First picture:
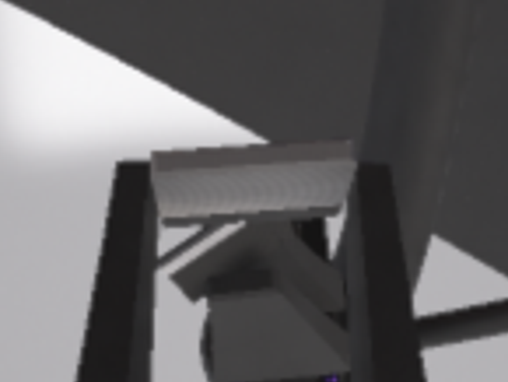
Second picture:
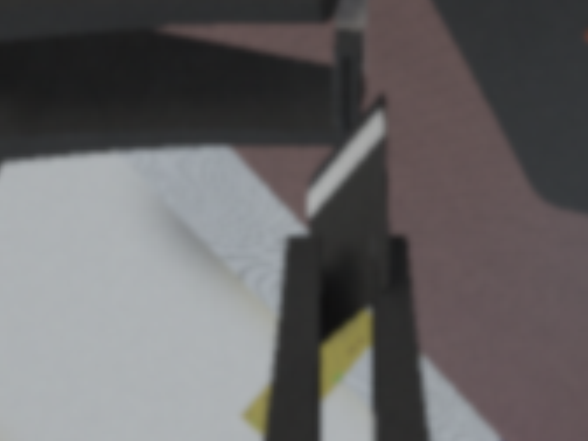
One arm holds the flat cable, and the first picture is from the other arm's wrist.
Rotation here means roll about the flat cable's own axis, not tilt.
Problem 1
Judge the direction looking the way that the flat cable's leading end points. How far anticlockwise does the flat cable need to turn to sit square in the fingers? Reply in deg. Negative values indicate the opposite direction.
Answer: 29
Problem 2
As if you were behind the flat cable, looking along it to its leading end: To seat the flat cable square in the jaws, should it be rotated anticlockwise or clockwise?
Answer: Anticlockwise
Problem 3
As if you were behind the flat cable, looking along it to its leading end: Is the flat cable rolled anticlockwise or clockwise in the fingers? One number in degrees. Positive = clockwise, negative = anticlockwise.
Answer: 29
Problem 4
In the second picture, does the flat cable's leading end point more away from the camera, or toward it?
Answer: Away
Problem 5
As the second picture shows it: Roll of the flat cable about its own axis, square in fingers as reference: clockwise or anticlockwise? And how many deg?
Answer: Clockwise, 29°
